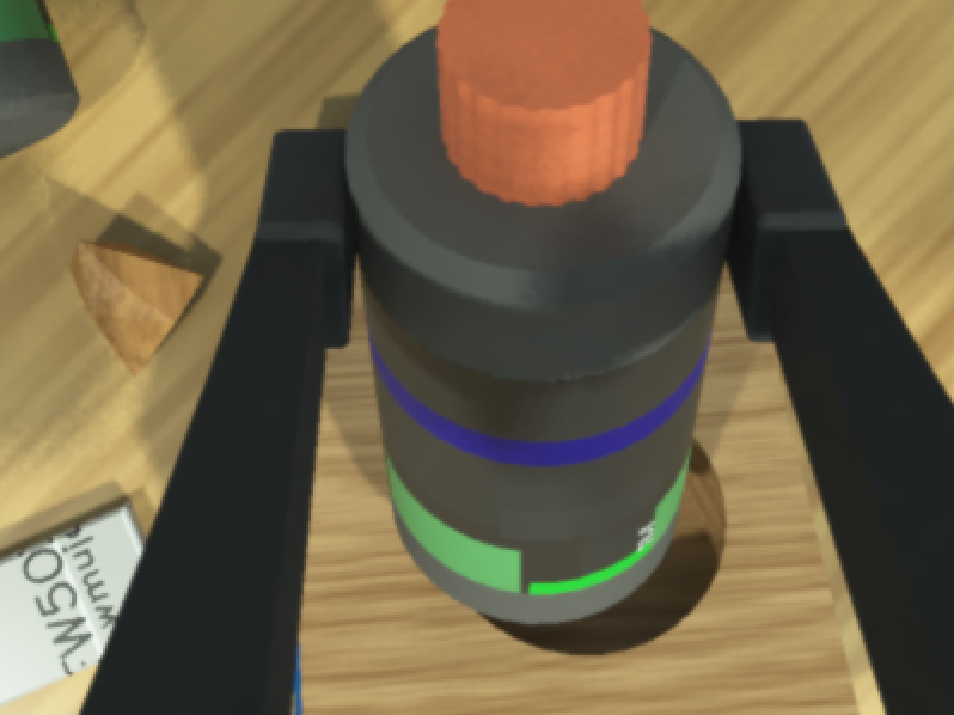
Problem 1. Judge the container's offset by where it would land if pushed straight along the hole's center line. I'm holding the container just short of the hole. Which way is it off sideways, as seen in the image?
Left.
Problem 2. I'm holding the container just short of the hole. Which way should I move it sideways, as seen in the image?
Right.
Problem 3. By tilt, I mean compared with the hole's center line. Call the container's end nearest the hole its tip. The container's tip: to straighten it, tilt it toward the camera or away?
Away, by 3.6°.
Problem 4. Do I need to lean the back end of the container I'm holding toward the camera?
Yes.
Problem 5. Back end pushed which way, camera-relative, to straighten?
Toward the camera.
